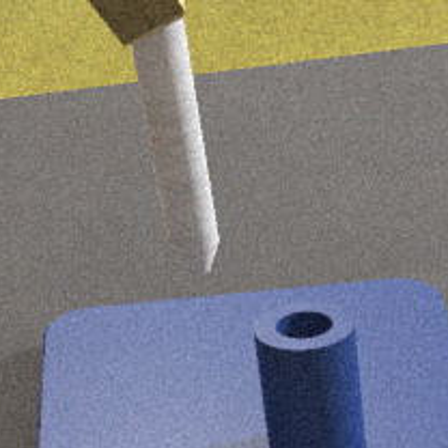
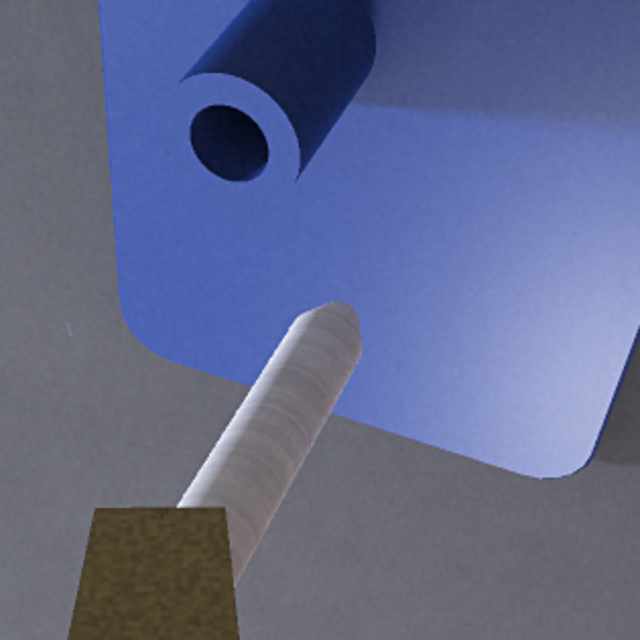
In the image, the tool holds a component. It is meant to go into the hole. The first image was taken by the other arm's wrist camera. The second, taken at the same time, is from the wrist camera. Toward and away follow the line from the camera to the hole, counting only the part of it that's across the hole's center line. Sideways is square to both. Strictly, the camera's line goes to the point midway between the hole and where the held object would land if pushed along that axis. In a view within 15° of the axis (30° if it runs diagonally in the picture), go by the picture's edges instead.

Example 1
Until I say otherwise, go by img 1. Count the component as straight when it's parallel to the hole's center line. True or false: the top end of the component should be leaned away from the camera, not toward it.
True
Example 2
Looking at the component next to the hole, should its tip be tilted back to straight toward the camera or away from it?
Its tip should be tilted back toward the camera.
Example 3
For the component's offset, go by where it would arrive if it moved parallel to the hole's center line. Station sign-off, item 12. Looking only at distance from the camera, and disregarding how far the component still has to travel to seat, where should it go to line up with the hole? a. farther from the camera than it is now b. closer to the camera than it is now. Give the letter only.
b
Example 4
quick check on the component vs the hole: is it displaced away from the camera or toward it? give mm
away from the camera, 15 mm
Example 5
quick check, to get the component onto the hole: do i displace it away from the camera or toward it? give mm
toward the camera, 15 mm
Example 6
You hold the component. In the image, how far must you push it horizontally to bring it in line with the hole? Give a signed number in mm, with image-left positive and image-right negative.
-16 mm
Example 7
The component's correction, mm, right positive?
16 mm
